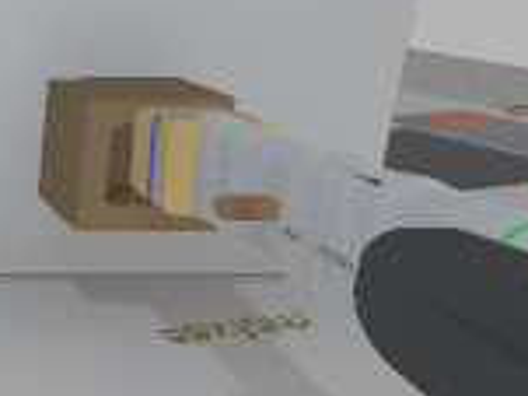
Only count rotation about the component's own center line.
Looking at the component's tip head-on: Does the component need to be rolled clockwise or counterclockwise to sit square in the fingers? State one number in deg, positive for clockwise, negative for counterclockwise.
0
